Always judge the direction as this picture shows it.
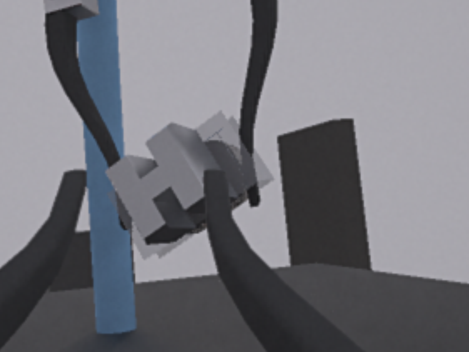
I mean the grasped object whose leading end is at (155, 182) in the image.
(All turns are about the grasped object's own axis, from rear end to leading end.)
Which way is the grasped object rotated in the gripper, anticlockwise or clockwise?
Anticlockwise

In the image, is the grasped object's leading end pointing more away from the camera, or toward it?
Toward
